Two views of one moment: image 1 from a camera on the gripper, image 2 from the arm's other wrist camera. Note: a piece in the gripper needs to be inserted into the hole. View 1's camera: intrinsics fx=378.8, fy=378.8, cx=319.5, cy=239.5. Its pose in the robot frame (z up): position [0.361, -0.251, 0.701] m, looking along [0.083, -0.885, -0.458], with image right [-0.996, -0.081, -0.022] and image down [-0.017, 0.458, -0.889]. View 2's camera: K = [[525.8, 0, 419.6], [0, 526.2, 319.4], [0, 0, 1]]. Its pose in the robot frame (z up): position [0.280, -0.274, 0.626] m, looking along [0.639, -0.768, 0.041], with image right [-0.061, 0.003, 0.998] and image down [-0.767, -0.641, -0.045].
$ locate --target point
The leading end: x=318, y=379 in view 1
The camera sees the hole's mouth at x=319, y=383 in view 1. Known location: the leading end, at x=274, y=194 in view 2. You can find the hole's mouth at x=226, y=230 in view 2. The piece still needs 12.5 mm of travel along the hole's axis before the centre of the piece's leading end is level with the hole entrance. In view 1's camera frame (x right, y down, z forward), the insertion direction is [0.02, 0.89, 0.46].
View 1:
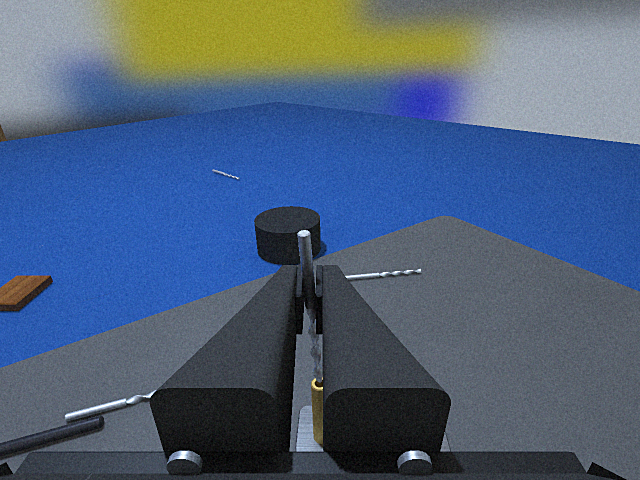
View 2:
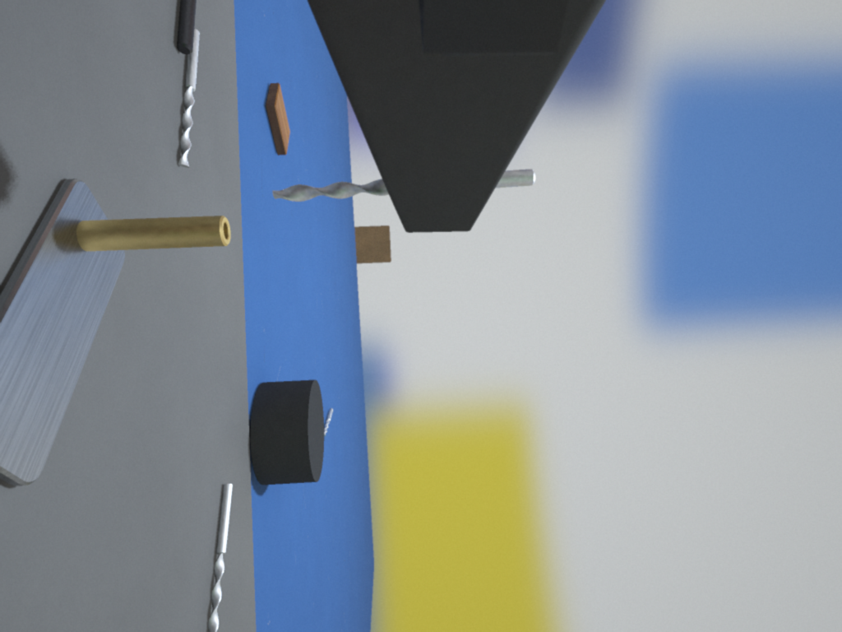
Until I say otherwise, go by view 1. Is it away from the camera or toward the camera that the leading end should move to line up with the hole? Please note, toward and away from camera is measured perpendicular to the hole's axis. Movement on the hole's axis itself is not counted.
Away

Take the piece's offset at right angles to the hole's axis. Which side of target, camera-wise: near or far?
Near.
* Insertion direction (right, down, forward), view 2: [-1.00, 0.04, -0.04]
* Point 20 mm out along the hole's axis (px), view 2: x=317, y=227

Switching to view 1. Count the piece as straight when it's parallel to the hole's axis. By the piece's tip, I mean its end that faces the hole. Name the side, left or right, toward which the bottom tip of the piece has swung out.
right

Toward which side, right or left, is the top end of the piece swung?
left
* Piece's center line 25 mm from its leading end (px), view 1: x=312, y=320
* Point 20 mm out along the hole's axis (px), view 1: x=318, y=341
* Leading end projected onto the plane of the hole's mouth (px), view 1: x=319, y=404
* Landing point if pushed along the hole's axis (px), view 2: x=212, y=196
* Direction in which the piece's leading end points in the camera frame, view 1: [0.07, 0.89, 0.46]
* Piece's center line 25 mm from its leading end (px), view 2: x=394, y=186

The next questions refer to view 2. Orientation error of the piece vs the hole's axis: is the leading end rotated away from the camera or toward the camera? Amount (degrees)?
Toward, 1.9°

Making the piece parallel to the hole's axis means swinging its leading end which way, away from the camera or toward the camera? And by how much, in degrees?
Away, 1.9°
